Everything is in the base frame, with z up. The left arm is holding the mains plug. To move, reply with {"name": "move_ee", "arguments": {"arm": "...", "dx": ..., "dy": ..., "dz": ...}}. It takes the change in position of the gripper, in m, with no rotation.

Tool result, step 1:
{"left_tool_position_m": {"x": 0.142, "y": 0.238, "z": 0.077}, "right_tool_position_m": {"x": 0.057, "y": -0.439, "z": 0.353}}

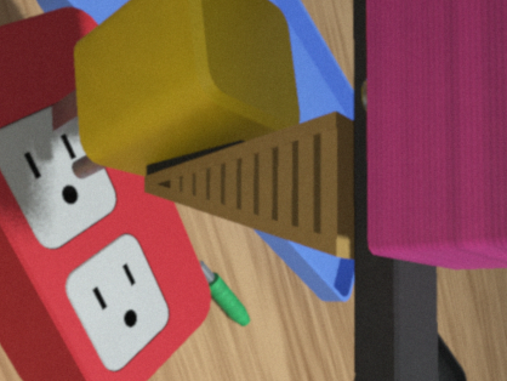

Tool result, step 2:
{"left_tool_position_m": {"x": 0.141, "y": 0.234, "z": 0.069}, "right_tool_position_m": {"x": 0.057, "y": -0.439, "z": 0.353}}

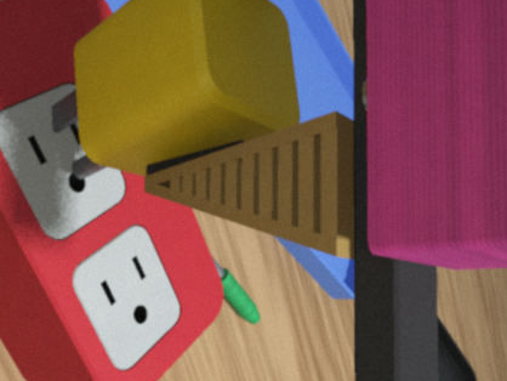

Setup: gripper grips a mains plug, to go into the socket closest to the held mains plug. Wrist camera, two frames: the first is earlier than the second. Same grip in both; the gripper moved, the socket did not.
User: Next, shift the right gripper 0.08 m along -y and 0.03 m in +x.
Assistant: {"name": "move_ee", "arguments": {"arm": "right", "dx": 0.030, "dy": -0.080, "dz": 0.000}}
